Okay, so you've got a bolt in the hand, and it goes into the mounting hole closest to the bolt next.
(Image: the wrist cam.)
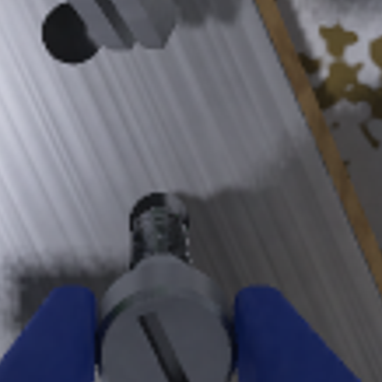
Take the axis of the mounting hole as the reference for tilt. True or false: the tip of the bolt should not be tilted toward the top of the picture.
True
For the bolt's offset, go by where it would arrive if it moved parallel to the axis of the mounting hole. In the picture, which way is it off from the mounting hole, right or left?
left
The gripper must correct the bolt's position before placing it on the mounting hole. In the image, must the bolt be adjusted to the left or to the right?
To the right
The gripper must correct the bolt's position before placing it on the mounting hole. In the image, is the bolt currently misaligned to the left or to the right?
To the left
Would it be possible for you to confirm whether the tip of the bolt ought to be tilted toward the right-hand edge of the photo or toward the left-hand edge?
It ought to be tilted toward the left-hand edge.
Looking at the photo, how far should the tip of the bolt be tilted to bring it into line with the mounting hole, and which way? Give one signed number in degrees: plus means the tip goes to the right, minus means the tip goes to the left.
-4°
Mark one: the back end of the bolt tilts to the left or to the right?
left
